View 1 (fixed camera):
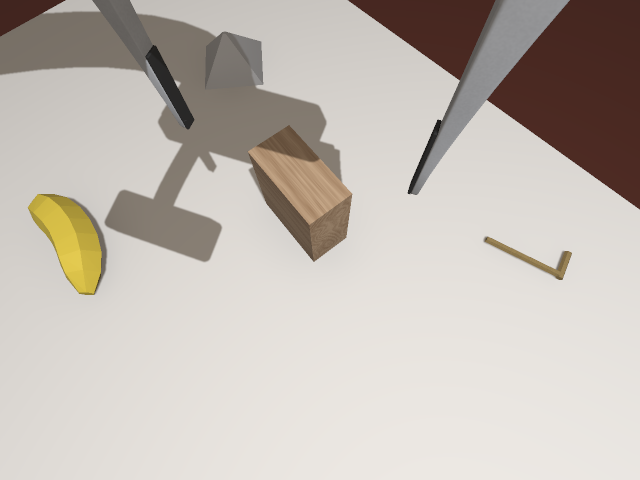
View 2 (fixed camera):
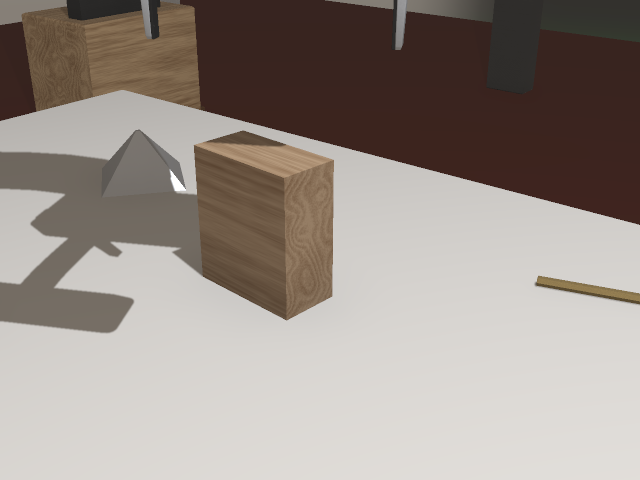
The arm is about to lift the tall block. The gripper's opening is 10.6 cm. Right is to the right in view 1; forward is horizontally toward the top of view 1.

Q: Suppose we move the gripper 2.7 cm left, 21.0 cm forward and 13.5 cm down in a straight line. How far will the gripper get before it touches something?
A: About 20.4 cm
